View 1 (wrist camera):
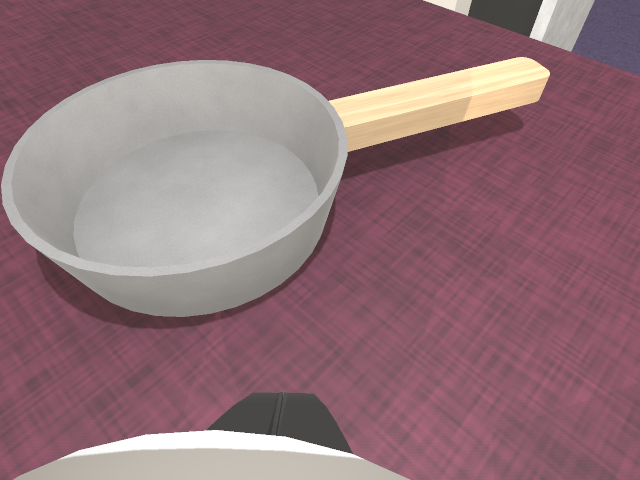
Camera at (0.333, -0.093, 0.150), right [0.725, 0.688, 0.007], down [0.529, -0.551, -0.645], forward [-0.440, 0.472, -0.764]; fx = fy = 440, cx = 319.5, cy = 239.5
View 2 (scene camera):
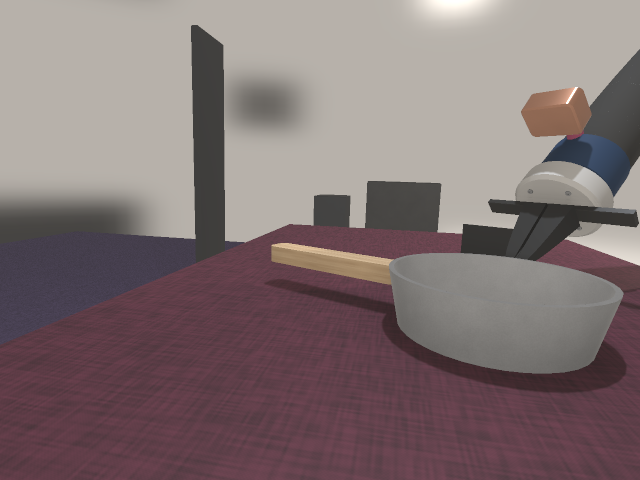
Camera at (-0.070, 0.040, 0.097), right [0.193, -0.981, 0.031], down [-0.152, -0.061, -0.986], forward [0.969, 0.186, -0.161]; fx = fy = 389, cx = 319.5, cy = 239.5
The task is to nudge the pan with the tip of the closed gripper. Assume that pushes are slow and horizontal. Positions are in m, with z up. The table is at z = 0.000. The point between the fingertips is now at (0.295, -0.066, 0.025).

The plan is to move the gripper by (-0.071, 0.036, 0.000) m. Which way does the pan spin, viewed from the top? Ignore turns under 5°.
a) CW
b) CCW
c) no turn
c

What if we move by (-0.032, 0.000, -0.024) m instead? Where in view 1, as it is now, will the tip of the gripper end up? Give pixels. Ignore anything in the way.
(226, 363)

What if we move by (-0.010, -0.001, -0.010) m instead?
(262, 391)

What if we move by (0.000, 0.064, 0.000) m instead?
(416, 268)
